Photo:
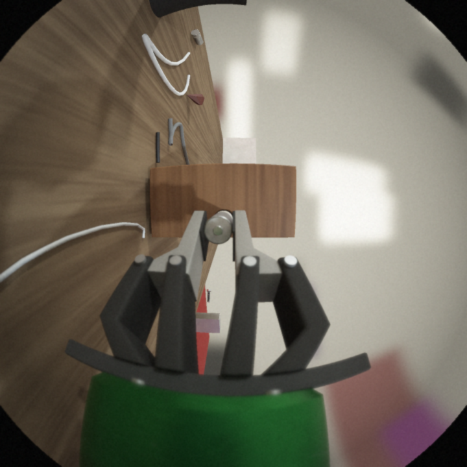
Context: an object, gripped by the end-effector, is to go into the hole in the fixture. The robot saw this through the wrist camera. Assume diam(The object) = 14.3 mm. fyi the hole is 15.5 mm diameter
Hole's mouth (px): (224,219)
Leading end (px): (223,220)
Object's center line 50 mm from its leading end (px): (217,230)
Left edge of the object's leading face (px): (214,220)
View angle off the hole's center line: 7°
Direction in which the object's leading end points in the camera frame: [0.00, -0.18, 0.98]
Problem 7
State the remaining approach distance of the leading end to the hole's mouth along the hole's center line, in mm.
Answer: Can't tell exactly when looking along the axis: about 0 to 7 mm. A look from the side would settle it.
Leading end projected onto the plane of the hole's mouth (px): (223,219)
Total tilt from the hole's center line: 0°
